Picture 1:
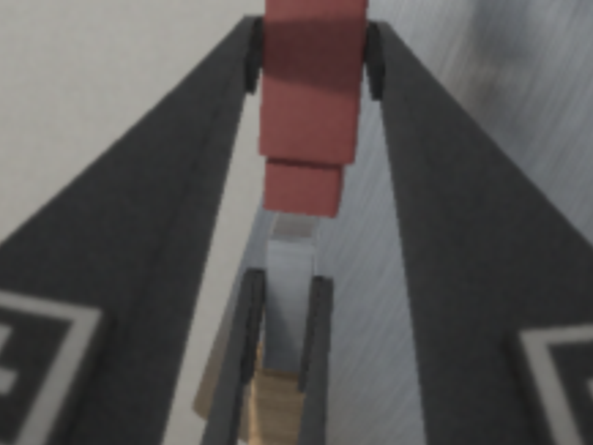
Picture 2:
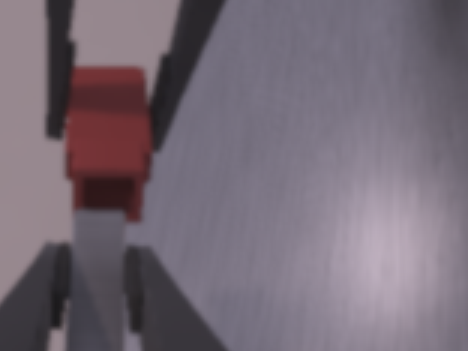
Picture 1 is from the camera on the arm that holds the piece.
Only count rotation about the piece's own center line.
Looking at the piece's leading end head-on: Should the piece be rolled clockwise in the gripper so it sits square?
Yes
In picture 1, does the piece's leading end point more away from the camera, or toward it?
Away
